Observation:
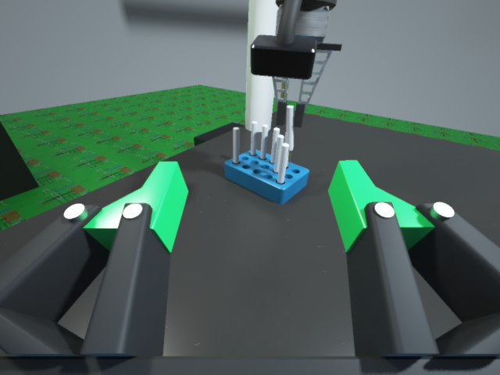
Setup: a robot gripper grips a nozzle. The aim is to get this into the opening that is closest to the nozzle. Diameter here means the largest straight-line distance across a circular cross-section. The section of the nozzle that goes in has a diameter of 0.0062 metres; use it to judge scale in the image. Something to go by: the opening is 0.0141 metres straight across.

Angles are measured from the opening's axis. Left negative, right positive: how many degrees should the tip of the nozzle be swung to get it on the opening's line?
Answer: -7°

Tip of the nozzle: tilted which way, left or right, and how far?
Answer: 7° to the right
